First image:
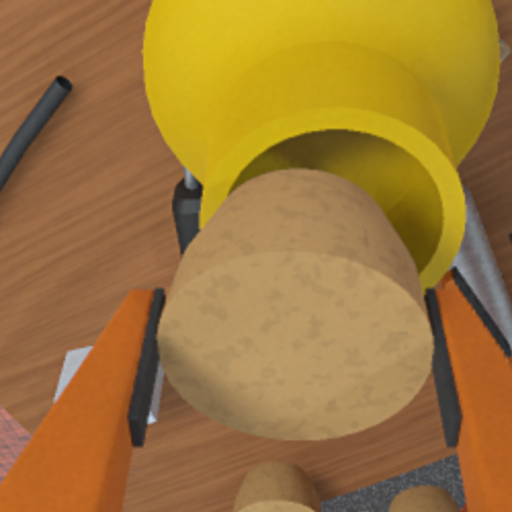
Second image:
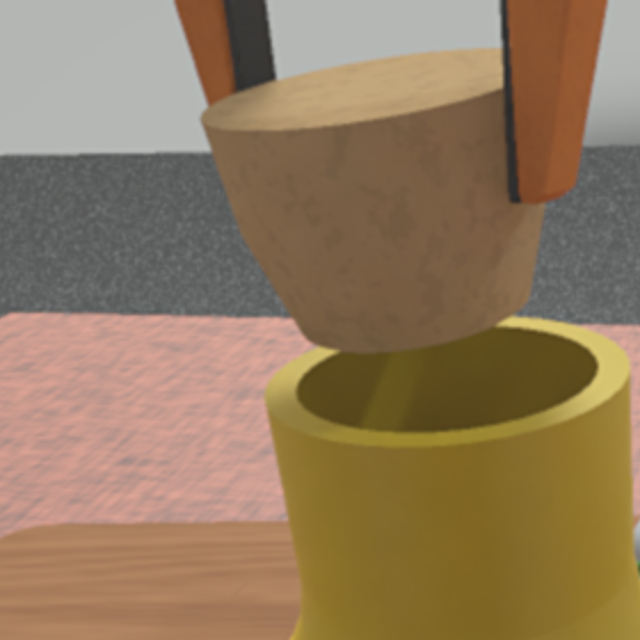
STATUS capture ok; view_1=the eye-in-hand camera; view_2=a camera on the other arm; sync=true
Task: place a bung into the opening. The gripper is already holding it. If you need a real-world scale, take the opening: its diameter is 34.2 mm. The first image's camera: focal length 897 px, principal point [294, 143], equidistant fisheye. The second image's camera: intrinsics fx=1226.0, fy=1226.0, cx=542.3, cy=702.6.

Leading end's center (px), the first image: [300, 241]
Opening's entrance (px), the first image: [333, 226]
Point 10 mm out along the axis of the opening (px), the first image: [336, 266]
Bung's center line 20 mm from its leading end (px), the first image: [295, 339]
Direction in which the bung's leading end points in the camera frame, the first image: [0.04, -0.55, 0.83]
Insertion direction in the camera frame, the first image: [0.00, -0.50, 0.87]
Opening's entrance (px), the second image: [447, 373]
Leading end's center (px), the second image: [415, 308]
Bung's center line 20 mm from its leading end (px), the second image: [378, 117]
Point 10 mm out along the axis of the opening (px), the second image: [437, 283]
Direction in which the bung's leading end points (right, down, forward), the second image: [0.13, 0.80, 0.59]
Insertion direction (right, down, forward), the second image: [0.06, 0.82, 0.57]
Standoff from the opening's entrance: 6.3 mm
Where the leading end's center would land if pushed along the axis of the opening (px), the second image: [421, 362]
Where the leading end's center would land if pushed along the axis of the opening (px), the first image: [300, 217]
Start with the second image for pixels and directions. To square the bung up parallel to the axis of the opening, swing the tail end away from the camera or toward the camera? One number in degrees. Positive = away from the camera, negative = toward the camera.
1.2
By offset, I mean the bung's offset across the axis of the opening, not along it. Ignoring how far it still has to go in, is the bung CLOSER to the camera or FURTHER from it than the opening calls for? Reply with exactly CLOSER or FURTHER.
FURTHER
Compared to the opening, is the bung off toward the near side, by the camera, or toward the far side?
Toward the far side, 4.7 mm.
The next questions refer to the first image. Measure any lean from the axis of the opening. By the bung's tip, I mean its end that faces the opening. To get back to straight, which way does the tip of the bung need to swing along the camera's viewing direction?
Away from the camera
